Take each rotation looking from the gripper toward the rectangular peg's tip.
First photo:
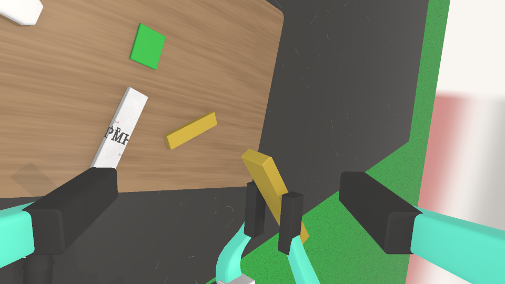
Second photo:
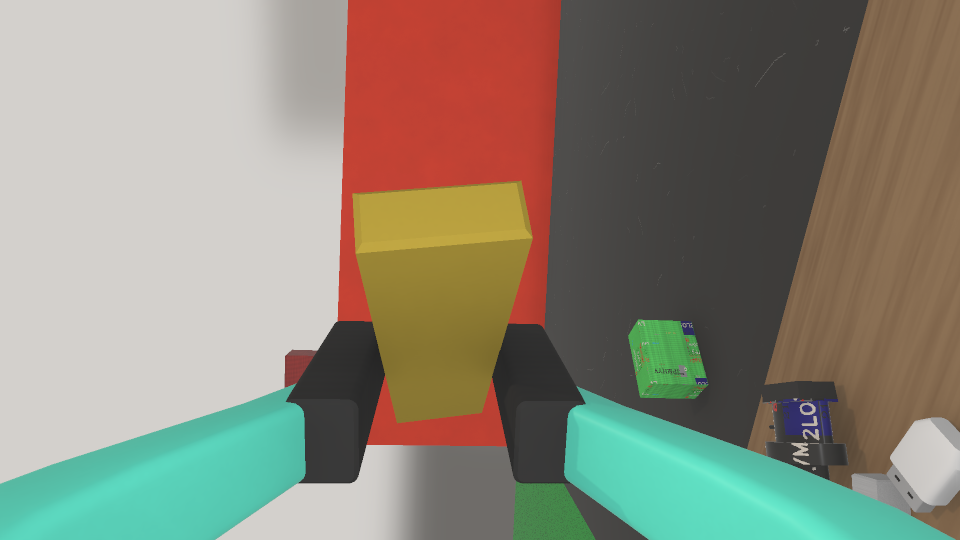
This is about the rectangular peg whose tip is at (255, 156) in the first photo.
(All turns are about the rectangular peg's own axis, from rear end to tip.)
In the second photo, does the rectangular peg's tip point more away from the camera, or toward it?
Away
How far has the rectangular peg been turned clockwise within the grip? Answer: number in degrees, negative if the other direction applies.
-7
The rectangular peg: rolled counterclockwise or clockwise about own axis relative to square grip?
Counterclockwise
